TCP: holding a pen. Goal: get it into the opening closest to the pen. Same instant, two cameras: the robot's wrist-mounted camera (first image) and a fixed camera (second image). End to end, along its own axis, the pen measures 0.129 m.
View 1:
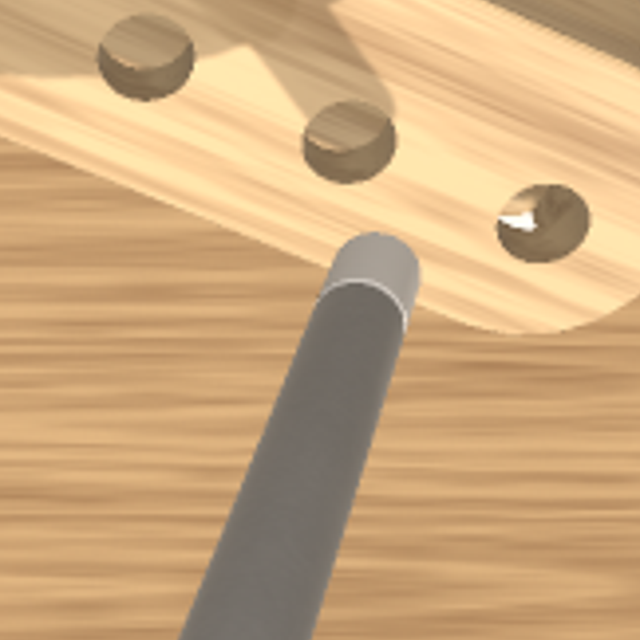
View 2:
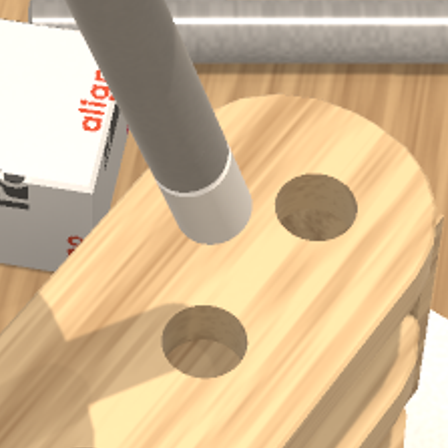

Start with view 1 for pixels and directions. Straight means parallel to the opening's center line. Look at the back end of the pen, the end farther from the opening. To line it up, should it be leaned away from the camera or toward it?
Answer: Away
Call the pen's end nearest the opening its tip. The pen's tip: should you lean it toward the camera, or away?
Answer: toward
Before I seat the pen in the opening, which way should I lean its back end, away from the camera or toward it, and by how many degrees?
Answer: Away from the camera, by 13 degrees.
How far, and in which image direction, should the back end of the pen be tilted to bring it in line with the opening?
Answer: 11° to the right
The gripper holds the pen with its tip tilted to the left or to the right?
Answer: The tip is tilted to the right.
